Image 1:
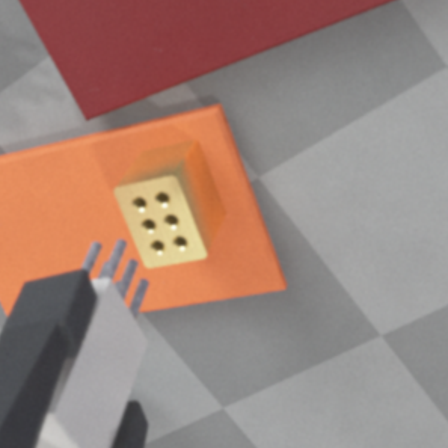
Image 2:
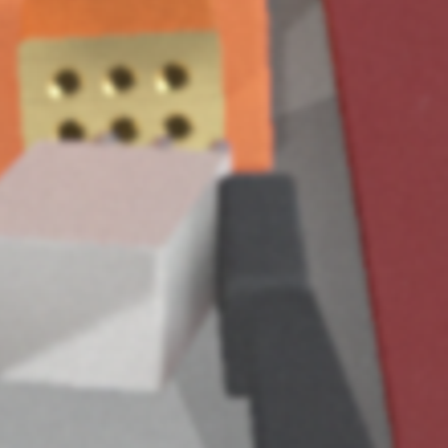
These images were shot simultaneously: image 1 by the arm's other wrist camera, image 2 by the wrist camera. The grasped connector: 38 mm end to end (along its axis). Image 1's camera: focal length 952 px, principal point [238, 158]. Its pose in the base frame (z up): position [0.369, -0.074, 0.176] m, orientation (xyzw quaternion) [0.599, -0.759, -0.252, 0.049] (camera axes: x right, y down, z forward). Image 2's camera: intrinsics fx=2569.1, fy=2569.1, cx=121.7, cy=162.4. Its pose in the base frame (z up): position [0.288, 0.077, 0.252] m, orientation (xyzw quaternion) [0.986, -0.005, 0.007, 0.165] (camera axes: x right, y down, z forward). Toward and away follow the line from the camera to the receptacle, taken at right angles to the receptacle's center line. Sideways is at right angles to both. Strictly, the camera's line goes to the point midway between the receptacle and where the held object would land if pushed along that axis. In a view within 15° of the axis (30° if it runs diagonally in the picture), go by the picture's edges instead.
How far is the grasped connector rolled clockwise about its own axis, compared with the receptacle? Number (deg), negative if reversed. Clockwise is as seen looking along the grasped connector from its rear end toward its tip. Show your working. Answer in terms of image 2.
Across its tip, its midline runs from [97, 169] to [227, 177]
Matched to the receptacle, that would run from [97, 172] to [227, 174]
So it's rolled about 3° clockwise
=> 3

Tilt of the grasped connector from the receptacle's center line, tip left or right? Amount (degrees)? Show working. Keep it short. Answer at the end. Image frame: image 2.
Tip at [162, 173]
30 mm back along its center line: [79, 279]
If it were straight, that would be at [173, 303]
The difference has a component of 92.0 px left
At about 13.13 px/mm, that's 92.0 / 13.13 = 7.0 mm
Its rear end leans asin(7.0 / 30) = 13° that way, so its tip points right
=> right, 13°

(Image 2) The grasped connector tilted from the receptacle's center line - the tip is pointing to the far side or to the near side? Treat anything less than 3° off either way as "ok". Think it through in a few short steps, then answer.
Tip at [162, 173]
30 mm back along its center line: [79, 279]
If it were straight, that would be at [173, 303]
The difference has a component of 25.7 px to the near side
At about 12.2 px/mm, that's 25.7 / 12.2 = 2.1 mm
Its rear end leans asin(2.1 / 30) = 4° that way, so its tip points to the far side
=> far side

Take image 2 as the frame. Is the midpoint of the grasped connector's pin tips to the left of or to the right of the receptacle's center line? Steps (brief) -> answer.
Tip at [162, 173], receptacle at [122, 105]
Gap along the axis ≈ 20.0 mm
Pushed straight in, it lands at [155, 104]
Its miss has a component of 33.5 px right
Scale that way ≈ 10.58 px/mm
Offset = 33.5 / 10.58 = 3.2 mm
=> right
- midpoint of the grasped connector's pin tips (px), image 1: [121, 263]
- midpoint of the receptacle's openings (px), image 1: [160, 223]
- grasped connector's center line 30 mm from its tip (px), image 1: [64, 402]
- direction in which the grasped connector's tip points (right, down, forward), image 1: [0.21, -0.65, 0.74]
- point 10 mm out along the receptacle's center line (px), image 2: [124, 139]
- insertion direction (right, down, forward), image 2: [-0.01, -0.32, 0.95]
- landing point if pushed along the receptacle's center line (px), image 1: [154, 209]

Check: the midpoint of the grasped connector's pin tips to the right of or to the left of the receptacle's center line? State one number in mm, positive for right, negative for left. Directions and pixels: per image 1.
-2.3

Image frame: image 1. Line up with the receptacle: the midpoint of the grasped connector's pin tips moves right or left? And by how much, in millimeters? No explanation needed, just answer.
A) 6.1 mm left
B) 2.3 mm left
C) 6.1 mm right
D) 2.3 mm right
D
